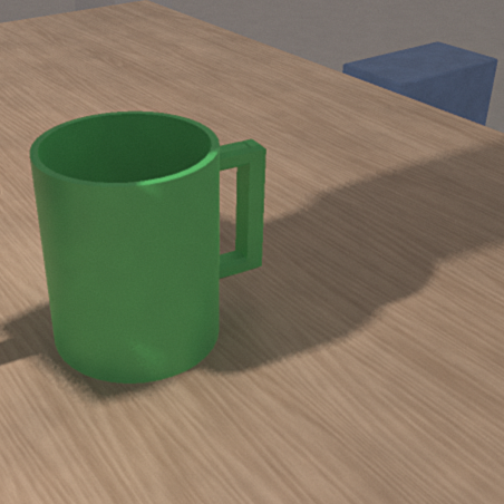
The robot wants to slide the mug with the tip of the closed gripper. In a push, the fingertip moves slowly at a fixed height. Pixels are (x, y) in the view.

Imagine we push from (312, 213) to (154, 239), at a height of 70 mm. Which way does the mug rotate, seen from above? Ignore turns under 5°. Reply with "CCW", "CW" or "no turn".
CW
